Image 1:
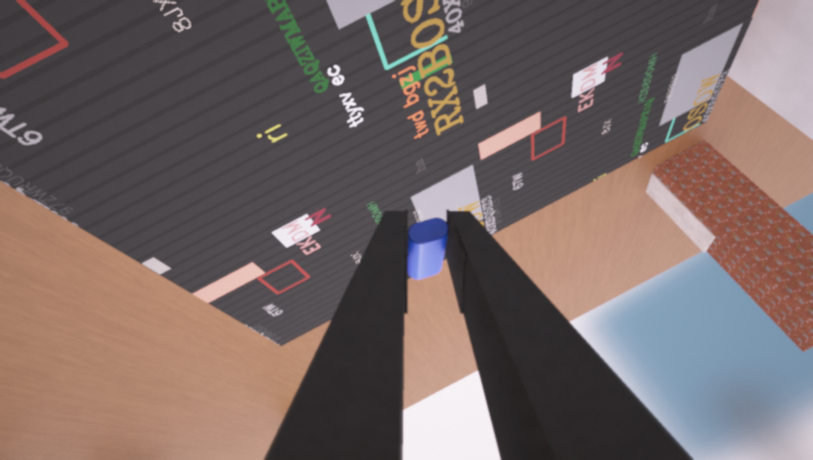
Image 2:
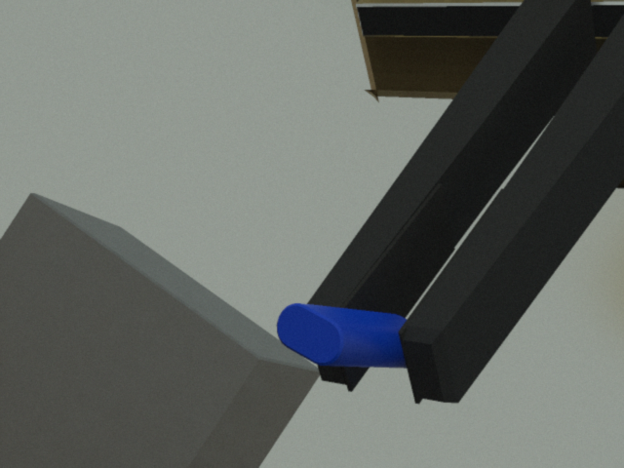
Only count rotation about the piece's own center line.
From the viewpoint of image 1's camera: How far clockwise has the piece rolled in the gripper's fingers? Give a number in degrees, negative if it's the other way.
-18
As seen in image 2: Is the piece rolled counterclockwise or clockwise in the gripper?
Clockwise
